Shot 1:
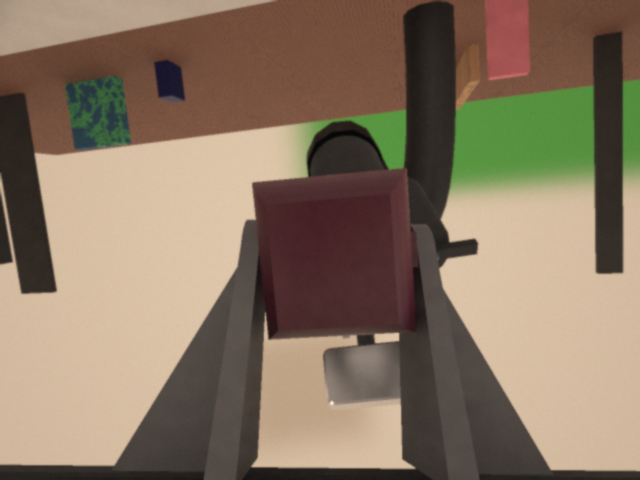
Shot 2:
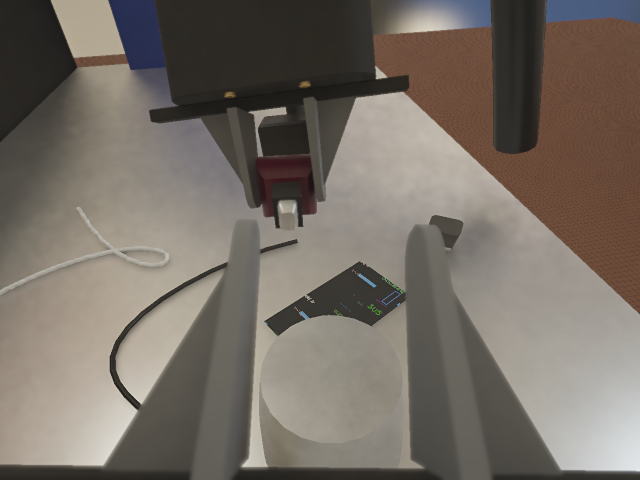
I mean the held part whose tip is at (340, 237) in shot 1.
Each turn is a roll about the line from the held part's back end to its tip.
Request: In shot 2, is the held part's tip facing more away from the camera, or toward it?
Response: Toward
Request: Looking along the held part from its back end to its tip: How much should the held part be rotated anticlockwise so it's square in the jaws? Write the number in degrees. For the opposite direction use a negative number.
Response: -7
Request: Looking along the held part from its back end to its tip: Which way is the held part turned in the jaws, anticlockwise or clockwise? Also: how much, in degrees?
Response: 7° anticlockwise
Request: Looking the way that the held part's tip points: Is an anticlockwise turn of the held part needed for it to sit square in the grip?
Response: No
